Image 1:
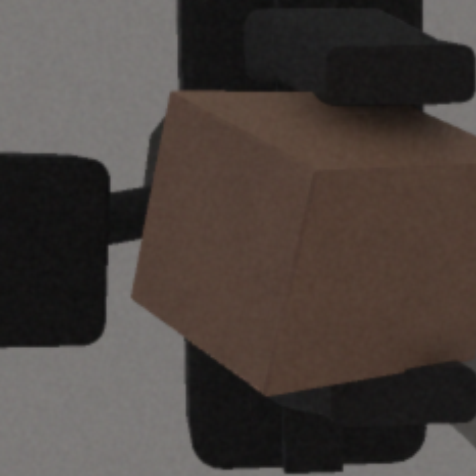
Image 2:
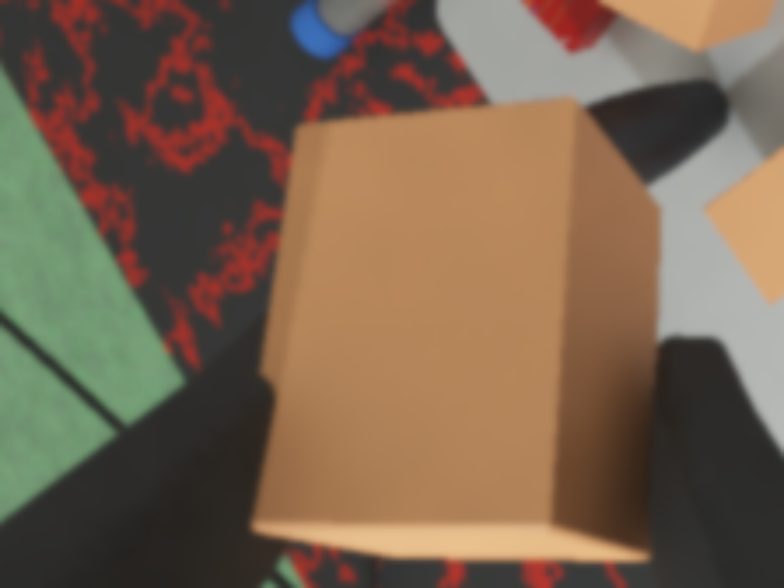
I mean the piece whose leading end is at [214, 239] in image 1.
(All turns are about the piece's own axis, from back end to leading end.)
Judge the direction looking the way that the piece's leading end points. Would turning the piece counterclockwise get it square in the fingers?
no
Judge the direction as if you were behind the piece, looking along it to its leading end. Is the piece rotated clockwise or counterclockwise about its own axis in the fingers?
counterclockwise
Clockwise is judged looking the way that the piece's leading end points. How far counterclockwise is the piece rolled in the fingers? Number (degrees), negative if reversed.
20
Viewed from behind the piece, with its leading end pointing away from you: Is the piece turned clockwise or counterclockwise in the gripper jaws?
counterclockwise
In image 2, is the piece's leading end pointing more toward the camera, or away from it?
away
